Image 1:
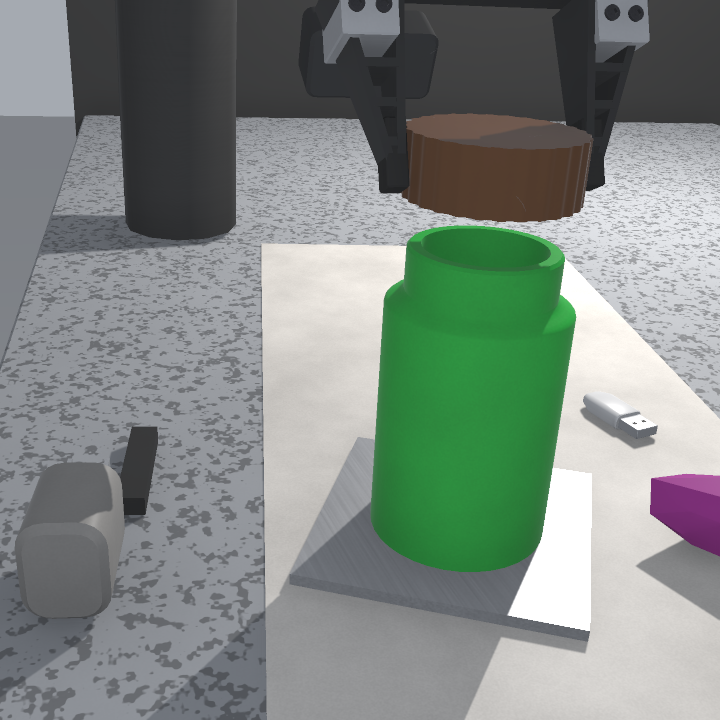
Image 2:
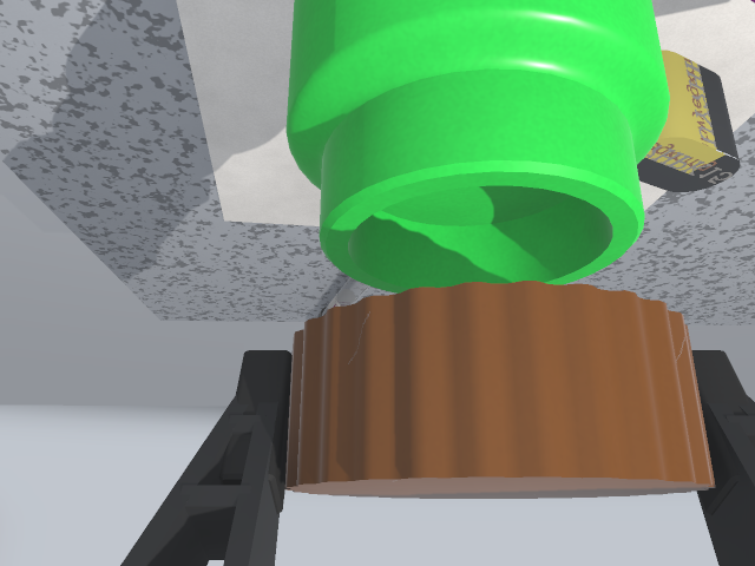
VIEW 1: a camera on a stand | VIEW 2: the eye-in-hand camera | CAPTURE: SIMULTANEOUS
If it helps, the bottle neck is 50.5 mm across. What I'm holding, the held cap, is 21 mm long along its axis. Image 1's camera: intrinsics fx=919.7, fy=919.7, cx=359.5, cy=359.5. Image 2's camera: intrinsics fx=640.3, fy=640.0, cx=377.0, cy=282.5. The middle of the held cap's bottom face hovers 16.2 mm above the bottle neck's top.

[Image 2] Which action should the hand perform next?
It's lined up and straight, so slide it straight on.
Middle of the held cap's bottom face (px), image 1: (490, 197)
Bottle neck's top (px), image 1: (485, 246)
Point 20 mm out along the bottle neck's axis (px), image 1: (492, 185)
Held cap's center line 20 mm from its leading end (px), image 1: (497, 132)
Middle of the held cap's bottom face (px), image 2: (481, 347)
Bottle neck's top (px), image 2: (476, 249)
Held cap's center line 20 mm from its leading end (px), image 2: (488, 485)
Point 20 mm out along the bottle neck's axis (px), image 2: (483, 372)
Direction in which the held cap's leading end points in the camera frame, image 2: [0.00, -0.94, 0.35]
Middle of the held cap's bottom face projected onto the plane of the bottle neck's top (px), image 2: (475, 249)
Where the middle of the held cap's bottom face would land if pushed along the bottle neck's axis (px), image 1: (485, 246)
